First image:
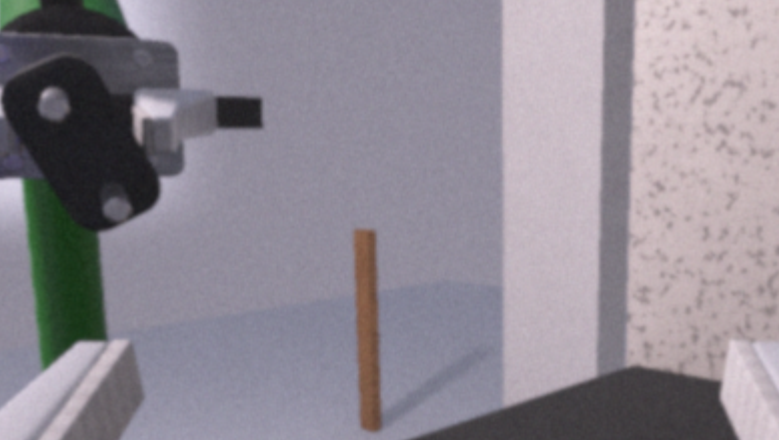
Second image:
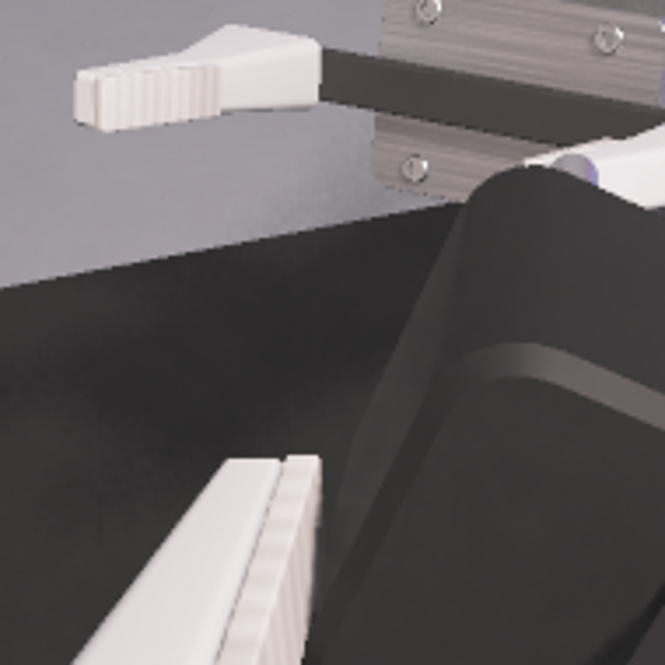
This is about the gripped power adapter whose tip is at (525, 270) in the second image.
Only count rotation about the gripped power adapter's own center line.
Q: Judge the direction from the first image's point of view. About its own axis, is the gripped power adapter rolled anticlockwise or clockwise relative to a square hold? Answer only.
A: Anticlockwise
